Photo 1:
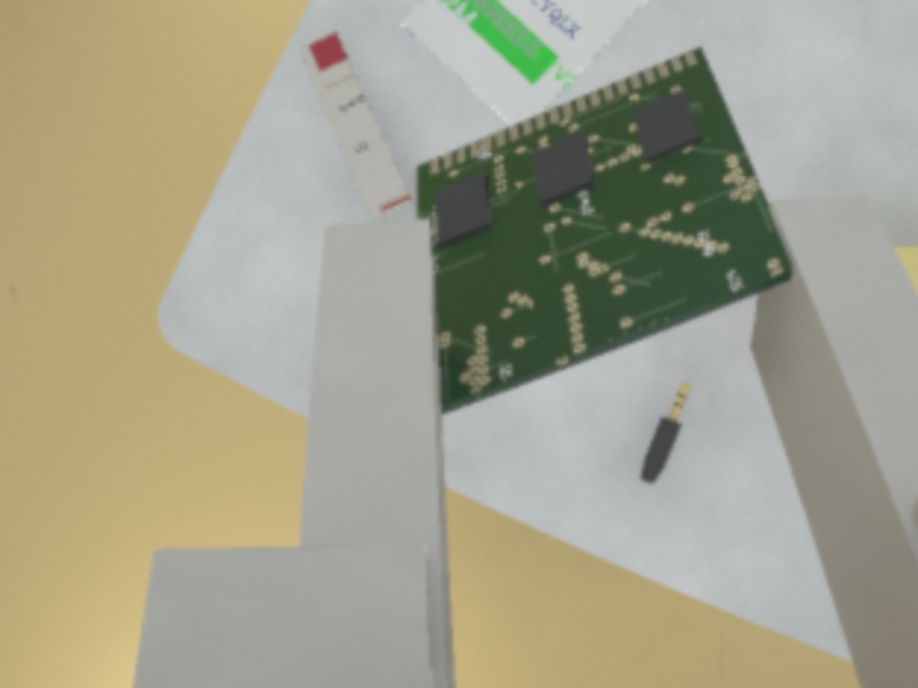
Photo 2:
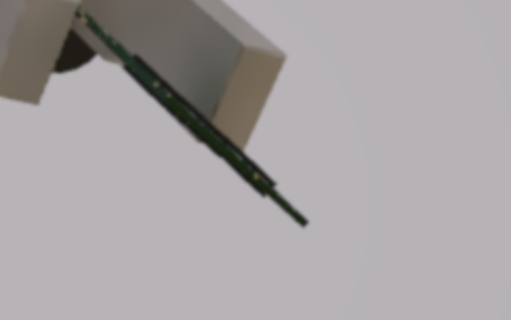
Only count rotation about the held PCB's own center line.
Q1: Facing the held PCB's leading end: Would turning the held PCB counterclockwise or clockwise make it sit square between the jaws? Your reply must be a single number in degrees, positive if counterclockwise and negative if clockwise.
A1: 24
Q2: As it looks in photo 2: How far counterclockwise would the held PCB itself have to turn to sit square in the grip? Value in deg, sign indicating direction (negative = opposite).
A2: 24
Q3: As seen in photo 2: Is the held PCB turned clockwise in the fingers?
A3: yes
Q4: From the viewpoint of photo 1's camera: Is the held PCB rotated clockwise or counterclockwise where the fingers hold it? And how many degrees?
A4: 24° counterclockwise
